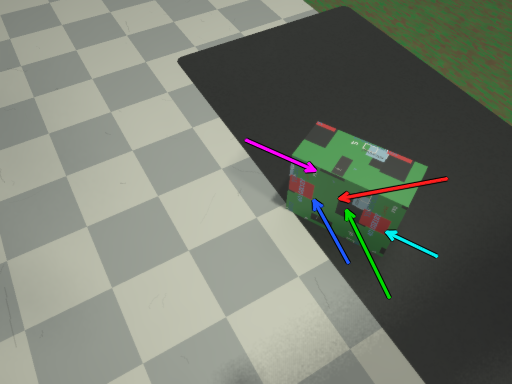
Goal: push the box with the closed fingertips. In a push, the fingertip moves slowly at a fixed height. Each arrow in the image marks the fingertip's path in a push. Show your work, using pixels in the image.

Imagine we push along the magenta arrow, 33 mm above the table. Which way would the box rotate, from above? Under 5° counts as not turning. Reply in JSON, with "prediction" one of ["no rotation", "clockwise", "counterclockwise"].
Center of mass: (350, 189)
Path: (246, 140) to (314, 170)
The line of the push goes through the center of mass.
That leaves almost no lever to turn it.
Answer: {"prediction": "no rotation"}
